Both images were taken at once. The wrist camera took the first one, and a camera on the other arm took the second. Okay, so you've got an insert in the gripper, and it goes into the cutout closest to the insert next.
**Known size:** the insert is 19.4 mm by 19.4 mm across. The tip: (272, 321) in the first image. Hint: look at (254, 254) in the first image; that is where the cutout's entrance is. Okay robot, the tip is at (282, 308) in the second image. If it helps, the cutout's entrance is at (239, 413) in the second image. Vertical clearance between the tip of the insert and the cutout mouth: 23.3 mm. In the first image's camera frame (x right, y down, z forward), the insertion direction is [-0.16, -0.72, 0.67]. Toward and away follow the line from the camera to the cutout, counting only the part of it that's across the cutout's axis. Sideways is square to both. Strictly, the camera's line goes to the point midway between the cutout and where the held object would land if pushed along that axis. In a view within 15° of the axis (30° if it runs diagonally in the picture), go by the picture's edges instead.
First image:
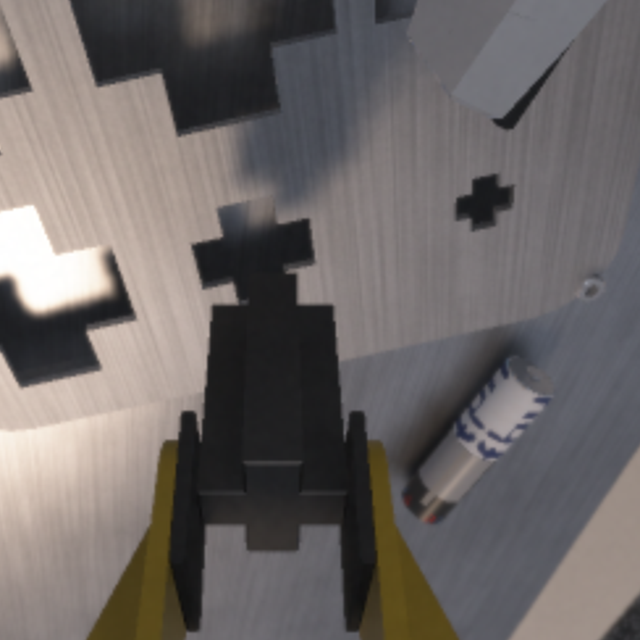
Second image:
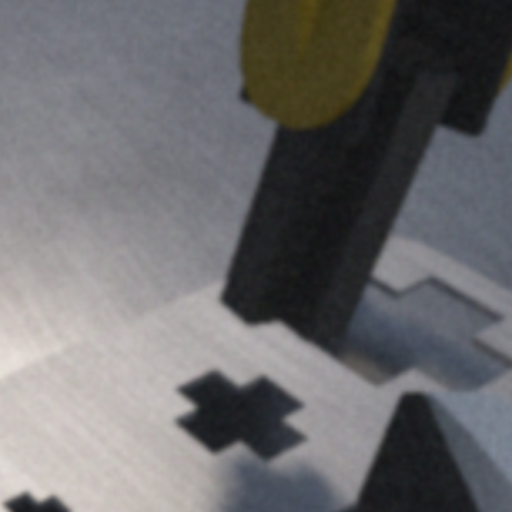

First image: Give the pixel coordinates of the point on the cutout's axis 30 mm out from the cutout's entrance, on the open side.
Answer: (281, 359)
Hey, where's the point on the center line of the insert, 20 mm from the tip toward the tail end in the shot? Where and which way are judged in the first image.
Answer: (272, 409)
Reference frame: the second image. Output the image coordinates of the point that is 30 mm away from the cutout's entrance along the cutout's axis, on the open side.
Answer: (280, 262)
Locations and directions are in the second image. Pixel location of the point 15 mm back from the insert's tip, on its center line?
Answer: (317, 217)
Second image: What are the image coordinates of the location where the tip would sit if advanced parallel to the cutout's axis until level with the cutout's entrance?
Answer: (250, 421)
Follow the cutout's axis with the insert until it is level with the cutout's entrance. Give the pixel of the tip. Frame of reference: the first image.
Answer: (253, 242)
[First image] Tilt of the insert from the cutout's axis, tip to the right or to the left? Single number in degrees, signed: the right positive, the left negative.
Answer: 9
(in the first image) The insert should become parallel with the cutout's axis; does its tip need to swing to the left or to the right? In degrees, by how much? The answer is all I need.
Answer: 9° left
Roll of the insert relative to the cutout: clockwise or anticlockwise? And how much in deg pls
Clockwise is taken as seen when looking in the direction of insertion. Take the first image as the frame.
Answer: 9° clockwise
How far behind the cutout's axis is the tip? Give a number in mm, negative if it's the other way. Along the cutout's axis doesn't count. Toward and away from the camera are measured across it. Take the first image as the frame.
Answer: -2.5
